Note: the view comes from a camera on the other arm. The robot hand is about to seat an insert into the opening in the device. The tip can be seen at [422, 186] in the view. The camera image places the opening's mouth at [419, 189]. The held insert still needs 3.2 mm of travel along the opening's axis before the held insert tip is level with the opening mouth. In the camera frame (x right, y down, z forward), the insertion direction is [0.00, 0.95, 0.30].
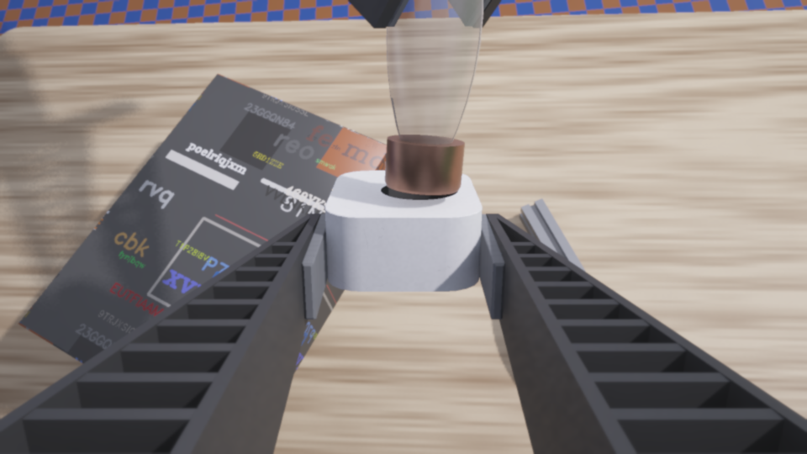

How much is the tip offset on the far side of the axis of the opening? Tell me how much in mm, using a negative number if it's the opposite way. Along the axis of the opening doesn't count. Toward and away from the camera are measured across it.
-9.6

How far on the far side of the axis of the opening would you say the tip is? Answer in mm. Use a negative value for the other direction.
-9.6

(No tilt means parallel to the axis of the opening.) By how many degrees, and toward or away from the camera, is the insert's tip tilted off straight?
2 degrees, toward the camera.

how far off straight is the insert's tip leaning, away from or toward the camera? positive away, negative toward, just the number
-2°

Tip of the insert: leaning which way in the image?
Left

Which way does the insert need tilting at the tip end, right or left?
Right
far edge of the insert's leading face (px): [422, 179]
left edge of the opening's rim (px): [380, 189]
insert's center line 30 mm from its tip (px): [433, 40]
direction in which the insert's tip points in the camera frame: [-0.06, 0.96, 0.27]
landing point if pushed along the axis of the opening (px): [422, 201]
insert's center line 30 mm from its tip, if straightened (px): [423, 40]
